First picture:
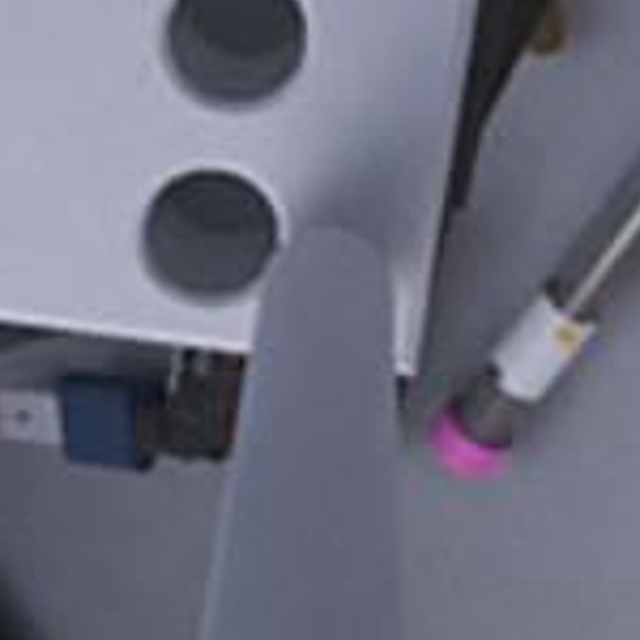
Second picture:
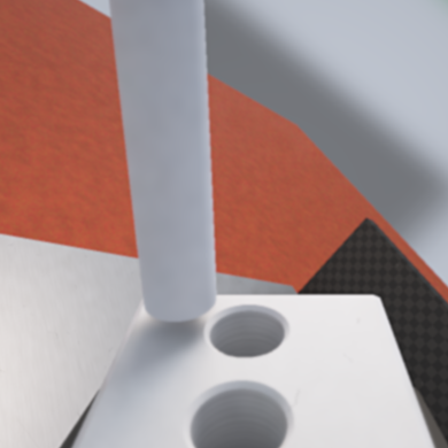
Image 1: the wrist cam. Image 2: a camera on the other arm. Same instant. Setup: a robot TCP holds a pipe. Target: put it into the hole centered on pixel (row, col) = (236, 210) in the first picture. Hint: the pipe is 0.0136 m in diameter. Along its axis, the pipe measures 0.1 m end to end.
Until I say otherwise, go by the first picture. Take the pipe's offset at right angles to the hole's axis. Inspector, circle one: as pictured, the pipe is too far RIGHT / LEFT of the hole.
Right
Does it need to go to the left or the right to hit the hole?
left
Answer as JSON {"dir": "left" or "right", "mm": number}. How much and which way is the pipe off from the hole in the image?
{"dir": "right", "mm": 12.6}
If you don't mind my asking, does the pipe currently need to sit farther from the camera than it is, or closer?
closer
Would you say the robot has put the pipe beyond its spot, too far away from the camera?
Yes
